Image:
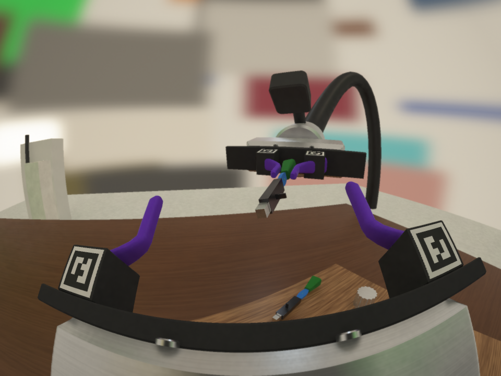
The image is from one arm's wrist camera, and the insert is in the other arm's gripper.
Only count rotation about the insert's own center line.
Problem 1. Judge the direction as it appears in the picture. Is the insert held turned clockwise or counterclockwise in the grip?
Counterclockwise
